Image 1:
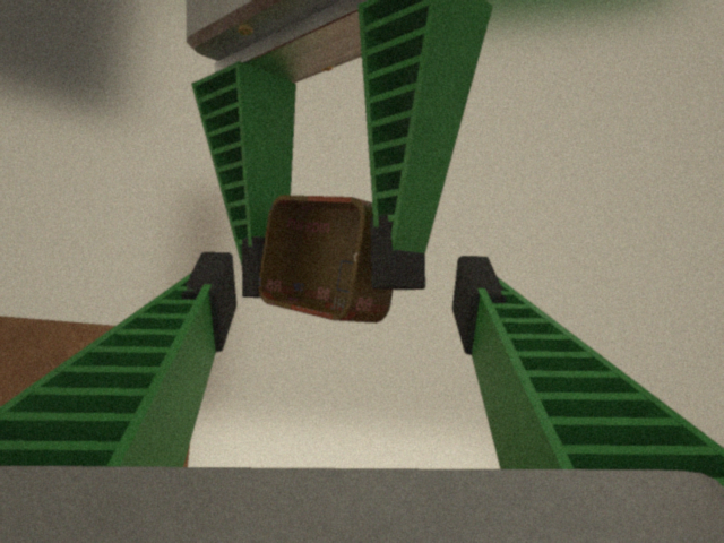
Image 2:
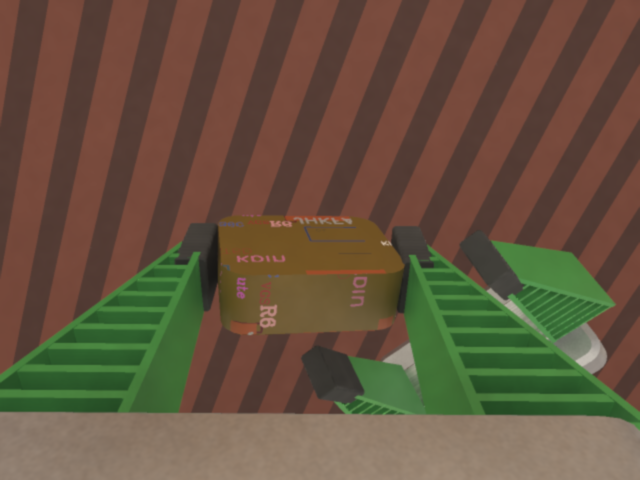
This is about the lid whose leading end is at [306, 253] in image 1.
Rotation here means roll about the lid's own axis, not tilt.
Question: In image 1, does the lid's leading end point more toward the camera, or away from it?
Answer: toward

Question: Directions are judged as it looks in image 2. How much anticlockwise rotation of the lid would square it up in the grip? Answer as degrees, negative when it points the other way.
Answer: -11

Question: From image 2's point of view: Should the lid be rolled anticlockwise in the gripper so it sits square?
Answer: no

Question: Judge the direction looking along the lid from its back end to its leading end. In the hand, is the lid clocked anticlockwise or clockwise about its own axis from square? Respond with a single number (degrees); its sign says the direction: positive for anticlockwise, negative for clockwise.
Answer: 11

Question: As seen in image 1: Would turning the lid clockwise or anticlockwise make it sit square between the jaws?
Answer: anticlockwise
